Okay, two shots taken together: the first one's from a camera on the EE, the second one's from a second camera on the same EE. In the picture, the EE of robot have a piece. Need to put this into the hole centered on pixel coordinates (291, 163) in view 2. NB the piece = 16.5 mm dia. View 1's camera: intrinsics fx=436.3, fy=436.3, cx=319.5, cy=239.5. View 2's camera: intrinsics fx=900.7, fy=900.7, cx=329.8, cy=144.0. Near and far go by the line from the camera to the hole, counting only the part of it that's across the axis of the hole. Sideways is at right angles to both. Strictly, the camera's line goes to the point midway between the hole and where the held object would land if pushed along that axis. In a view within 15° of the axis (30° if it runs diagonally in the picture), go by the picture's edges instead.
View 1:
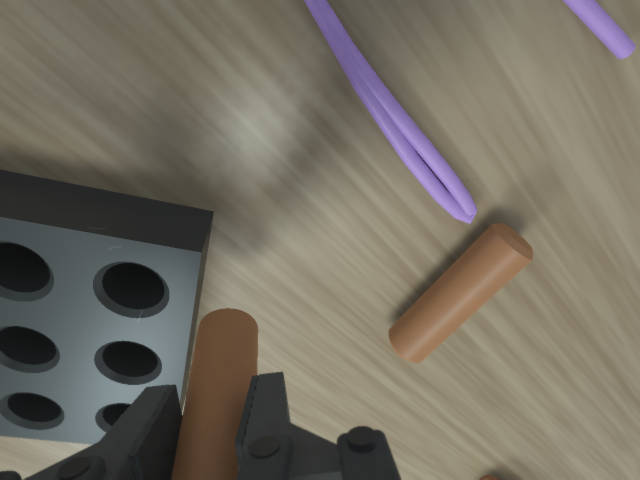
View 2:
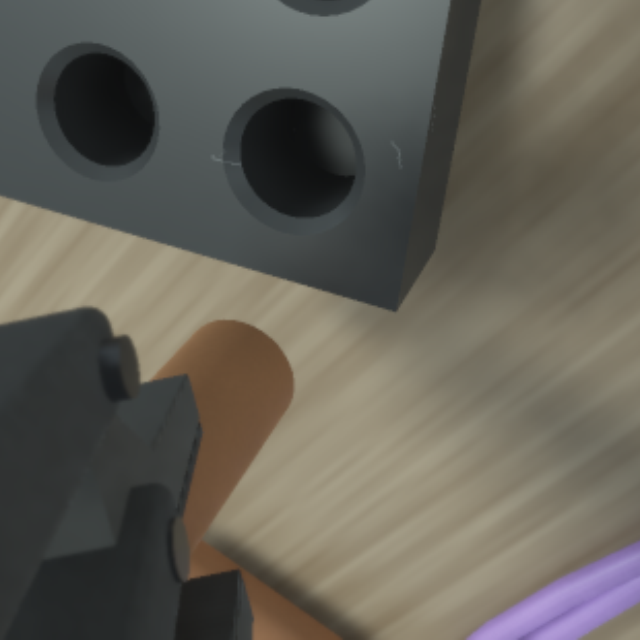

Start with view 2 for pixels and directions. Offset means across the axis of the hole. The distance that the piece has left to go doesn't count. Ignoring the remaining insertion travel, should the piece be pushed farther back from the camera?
No.
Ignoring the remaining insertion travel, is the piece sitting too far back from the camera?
Yes.
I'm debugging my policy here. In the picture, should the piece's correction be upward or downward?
Upward
